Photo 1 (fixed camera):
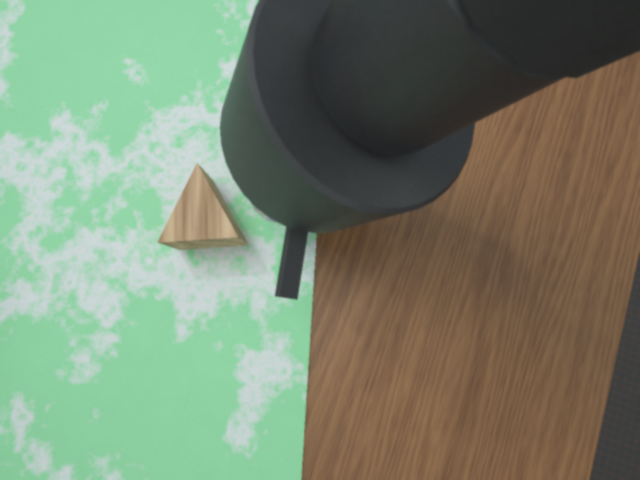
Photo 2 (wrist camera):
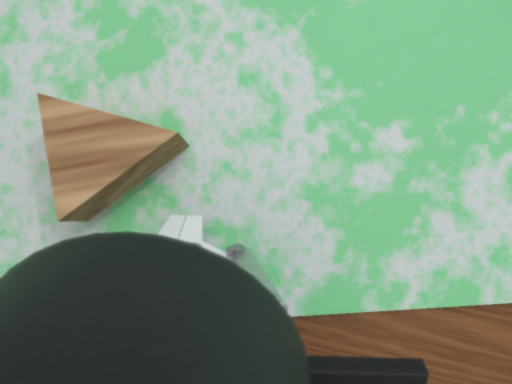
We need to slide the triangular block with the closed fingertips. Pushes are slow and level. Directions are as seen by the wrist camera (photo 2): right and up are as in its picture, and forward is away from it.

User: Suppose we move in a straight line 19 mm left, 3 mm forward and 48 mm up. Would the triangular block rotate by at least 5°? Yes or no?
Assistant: Yes
